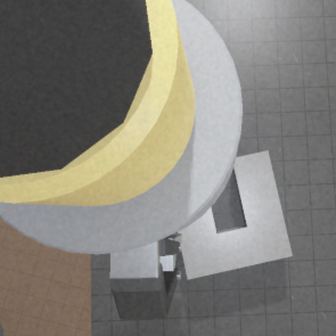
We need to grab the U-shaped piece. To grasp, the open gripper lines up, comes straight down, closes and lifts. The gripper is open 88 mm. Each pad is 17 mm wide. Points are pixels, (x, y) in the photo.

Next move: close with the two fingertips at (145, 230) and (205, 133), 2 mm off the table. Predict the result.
It slips out as the fingers close.
